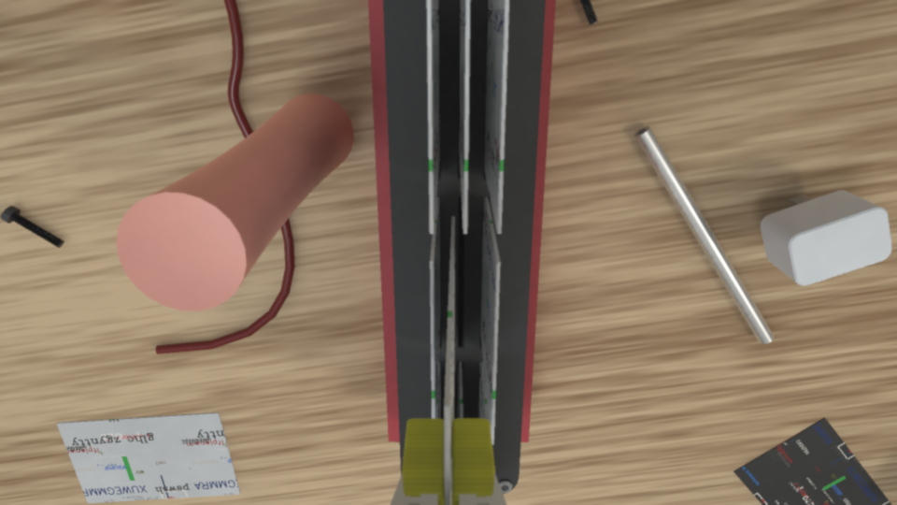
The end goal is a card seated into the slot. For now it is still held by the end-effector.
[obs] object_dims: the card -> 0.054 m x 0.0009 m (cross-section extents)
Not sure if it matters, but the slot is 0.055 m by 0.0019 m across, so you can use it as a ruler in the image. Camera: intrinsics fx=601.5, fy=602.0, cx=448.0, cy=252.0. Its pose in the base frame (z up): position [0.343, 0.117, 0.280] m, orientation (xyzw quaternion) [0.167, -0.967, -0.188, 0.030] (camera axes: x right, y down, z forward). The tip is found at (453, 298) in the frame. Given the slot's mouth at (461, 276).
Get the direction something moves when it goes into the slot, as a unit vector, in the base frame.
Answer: [0.00, 0.00, -1.00]
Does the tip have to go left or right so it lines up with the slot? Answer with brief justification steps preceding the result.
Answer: Tip at (453, 298), slot at (461, 276)
Gap along the axis ≈ 16.4 mm
Pushed straight in, it lands at (453, 276)
Its miss has a component of 8.1 px left
Scale that way ≈ 2.99 px/mm
Offset = 8.1 / 2.99 = 2.7 mm
Answer: right
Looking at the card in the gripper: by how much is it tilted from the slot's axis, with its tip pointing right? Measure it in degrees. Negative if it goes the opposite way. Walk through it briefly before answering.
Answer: Tip at (453, 298)
50 mm back along its center line: (450, 400)
If it were straight, that would be at (453, 394)
The difference has a component of 3.2 px left
At about 4.29 px/mm, that's 3.2 / 4.29 = 0.7 mm
Its tail end leans asin(0.7 / 50) = 1° that way, so its tip points right
Answer: 1
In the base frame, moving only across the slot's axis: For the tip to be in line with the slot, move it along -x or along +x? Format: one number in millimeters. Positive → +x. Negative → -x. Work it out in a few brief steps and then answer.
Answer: Move right ≈ 2.7 mm, along [-0.93, -0.36, 0.00]
Move farther from the camera ≈ 0.0 mm, along [-0.36, 0.93, 0.00]
x: 2.7 × -0.93 + 0.0 × -0.36 = -2.5 mm
Answer: -2.5
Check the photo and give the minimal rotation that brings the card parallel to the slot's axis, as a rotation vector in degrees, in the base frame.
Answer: [2, 0, 0]
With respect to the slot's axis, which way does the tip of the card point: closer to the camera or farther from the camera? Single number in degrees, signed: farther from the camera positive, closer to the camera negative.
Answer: -2
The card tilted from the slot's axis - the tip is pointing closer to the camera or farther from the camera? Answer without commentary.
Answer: closer
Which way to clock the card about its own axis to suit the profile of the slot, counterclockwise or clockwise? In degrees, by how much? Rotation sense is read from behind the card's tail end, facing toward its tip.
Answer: 0°
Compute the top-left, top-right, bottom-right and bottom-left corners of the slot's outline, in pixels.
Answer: (458, 198), (464, 198), (463, 346), (457, 346)
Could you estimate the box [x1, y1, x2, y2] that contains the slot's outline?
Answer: [457, 198, 464, 346]
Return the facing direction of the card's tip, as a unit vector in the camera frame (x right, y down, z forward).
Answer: [0.02, -0.41, 0.91]
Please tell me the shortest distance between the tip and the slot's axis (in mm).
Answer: 2.7
